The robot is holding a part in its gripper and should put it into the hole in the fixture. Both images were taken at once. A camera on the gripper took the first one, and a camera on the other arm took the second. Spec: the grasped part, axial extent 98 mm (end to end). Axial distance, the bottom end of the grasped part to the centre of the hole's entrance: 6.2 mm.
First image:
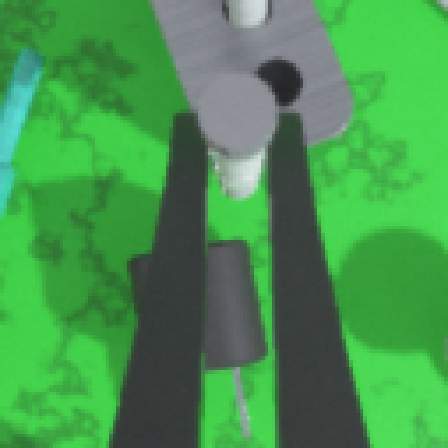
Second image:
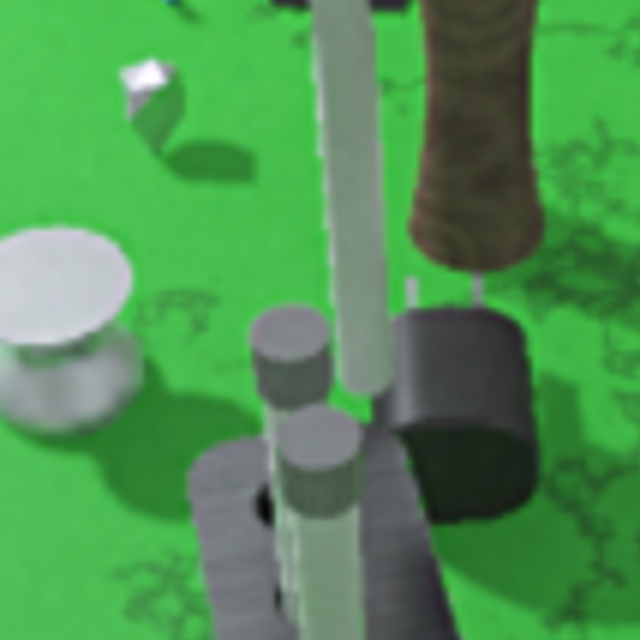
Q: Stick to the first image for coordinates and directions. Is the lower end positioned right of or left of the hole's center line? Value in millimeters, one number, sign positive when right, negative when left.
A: -8.9
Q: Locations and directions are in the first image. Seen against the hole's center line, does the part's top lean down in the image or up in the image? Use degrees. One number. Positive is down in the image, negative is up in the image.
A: -1
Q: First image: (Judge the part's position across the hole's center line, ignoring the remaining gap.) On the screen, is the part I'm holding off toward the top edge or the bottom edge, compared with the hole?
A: bottom
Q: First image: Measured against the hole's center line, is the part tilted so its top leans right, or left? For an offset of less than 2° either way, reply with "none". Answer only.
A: none
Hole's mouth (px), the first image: [277, 83]
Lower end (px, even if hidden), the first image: [237, 179]
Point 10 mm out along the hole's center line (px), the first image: [278, 75]
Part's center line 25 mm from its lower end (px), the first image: [237, 167]
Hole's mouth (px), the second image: [289, 503]
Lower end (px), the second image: [366, 379]
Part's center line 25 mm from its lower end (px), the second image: [358, 262]
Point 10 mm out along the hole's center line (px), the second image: [285, 460]
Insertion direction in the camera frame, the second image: [0.02, 0.68, 0.74]
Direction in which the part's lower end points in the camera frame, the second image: [0.03, 0.67, 0.74]
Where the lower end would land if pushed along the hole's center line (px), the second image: [367, 406]
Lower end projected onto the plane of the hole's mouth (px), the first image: [238, 181]
